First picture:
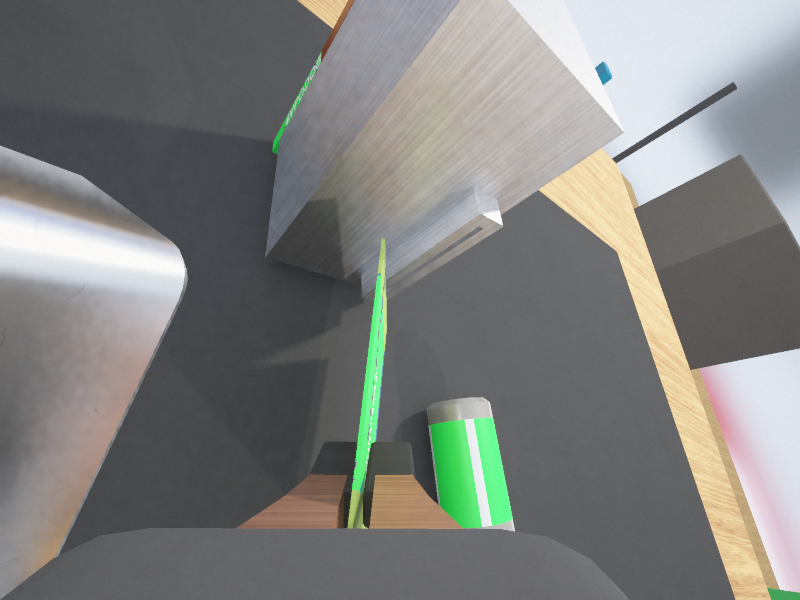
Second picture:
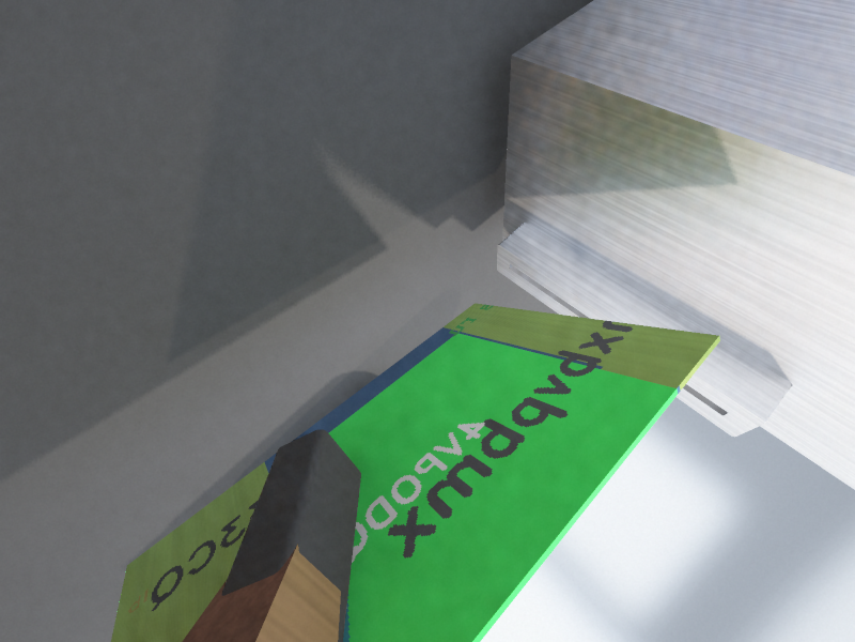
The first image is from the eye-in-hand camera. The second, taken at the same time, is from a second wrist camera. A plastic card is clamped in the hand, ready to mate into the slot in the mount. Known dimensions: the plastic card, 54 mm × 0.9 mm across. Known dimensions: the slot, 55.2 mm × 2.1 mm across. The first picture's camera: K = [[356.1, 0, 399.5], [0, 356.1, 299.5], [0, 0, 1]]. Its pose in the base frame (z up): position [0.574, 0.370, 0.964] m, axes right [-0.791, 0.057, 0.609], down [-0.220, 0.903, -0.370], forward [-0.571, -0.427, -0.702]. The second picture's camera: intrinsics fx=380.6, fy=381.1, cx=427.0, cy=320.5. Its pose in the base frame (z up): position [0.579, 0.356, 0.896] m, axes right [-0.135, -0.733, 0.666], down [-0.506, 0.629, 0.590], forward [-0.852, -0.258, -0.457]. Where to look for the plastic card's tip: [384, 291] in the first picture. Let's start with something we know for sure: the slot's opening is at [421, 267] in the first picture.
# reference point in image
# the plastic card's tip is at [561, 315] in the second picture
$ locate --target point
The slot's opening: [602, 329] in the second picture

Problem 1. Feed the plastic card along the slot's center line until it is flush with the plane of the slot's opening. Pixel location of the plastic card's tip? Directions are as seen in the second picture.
[594, 283]
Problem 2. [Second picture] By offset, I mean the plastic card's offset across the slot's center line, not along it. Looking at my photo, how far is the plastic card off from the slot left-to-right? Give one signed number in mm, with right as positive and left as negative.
-8 mm
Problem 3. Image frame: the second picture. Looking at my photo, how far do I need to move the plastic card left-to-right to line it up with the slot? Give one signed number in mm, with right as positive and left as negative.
+8 mm
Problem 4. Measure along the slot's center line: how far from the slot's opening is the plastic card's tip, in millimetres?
11 mm
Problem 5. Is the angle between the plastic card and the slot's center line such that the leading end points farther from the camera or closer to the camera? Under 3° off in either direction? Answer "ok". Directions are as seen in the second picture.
Farther
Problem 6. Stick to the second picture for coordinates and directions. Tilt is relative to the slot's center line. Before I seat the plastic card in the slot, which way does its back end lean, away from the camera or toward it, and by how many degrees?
Toward the camera, by 9 degrees.
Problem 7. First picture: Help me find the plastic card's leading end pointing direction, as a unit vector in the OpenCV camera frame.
[0.07, -0.86, 0.51]
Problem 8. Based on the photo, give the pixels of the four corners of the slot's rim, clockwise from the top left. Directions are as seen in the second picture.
[510, 264], [726, 411], [721, 414], [510, 269]
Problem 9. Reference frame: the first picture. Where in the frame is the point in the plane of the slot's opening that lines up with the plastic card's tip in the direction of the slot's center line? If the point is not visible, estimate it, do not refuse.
[383, 264]
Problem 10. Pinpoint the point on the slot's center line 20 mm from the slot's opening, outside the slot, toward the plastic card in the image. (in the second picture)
[544, 388]
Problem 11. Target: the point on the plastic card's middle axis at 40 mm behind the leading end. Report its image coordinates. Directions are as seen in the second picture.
[407, 451]
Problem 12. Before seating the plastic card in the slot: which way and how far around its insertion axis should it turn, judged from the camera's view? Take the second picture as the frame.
clockwise 36°
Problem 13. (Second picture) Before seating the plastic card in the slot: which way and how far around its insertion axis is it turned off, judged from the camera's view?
counterclockwise 36°
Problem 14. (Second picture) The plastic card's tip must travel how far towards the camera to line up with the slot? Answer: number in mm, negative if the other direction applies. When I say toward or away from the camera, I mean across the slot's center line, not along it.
-11
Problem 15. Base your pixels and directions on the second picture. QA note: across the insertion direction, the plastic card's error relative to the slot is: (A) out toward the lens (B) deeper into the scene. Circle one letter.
A
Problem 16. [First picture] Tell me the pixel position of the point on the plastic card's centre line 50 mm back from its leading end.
[368, 452]
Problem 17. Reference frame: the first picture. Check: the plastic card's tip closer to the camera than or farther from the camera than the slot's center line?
Closer
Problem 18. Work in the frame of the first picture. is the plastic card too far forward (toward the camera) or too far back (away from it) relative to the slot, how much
too far forward, 4 mm
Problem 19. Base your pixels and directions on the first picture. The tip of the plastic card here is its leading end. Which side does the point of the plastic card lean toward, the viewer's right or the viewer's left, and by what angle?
The viewer's right, 7°
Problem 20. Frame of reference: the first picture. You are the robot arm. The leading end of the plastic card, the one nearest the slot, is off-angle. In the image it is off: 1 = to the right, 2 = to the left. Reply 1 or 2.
1
